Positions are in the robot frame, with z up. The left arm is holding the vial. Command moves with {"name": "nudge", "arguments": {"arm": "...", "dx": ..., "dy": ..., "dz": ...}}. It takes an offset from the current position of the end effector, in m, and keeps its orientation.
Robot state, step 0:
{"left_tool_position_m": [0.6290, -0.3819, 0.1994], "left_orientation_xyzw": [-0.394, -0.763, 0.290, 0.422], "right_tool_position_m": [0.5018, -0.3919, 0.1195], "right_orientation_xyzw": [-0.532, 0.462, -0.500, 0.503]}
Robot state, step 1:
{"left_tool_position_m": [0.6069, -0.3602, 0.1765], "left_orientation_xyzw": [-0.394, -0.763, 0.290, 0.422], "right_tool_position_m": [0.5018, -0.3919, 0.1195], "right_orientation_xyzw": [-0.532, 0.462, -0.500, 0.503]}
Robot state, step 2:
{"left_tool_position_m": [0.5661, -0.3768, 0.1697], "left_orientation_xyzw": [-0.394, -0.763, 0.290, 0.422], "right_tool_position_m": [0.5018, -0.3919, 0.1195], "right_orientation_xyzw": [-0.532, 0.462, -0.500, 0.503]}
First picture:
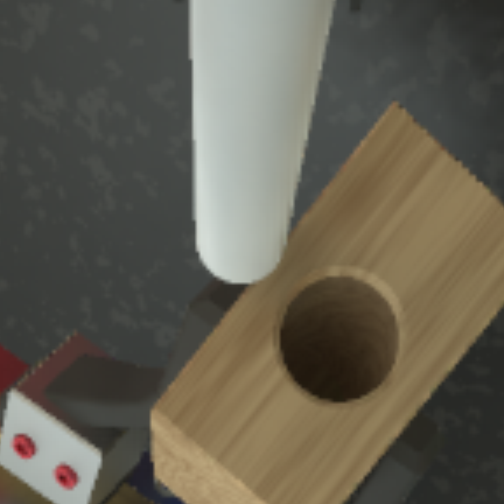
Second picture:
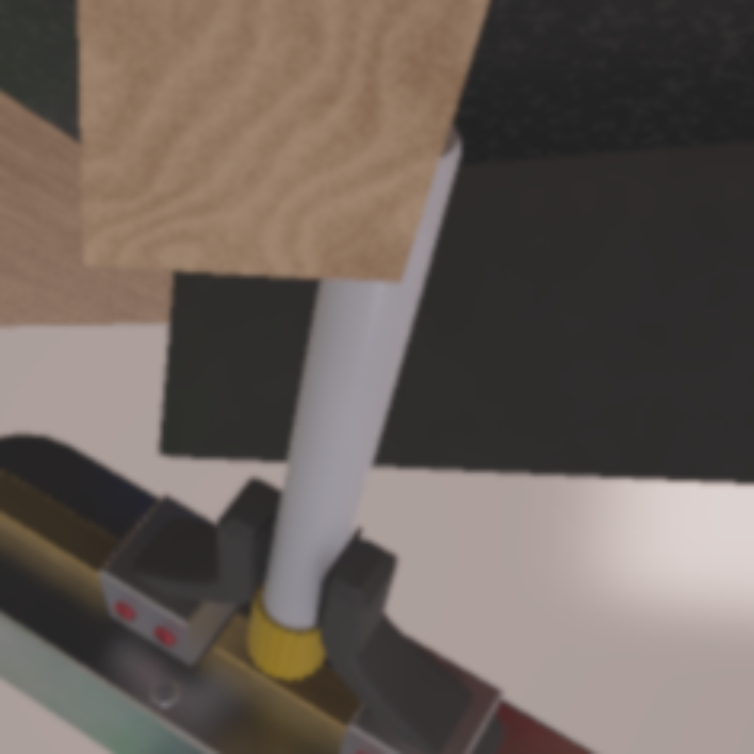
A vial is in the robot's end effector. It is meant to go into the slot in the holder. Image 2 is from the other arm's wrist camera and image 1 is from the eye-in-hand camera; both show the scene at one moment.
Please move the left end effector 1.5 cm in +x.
{"name": "nudge", "arguments": {"arm": "left", "dx": 0.0150, "dy": 0.0000, "dz": 0.0000}}
